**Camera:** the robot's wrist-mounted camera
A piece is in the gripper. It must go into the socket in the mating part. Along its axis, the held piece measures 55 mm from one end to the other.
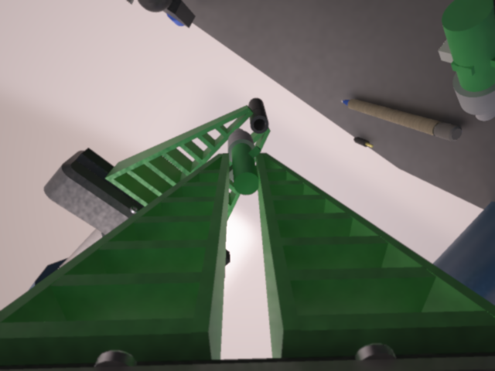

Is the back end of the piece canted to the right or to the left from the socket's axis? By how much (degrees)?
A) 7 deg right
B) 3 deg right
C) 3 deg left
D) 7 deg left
B

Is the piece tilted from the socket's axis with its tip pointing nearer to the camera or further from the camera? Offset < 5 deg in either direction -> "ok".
ok

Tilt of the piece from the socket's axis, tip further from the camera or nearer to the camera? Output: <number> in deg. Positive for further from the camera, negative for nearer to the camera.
+1
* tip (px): [239, 133]
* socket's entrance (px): [259, 124]
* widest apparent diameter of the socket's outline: 12 px
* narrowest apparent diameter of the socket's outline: 12 px
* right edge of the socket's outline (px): [265, 124]
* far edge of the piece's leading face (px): [239, 139]
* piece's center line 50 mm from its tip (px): [245, 177]
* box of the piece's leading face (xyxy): [233, 128, 244, 139]
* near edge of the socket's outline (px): [259, 118]
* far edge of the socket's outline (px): [259, 130]
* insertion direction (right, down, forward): [-0.02, -0.50, 0.87]
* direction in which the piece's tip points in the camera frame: [-0.07, -0.48, 0.88]
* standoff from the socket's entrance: 11 mm
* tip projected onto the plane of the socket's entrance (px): [239, 126]
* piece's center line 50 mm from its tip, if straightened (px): [238, 180]
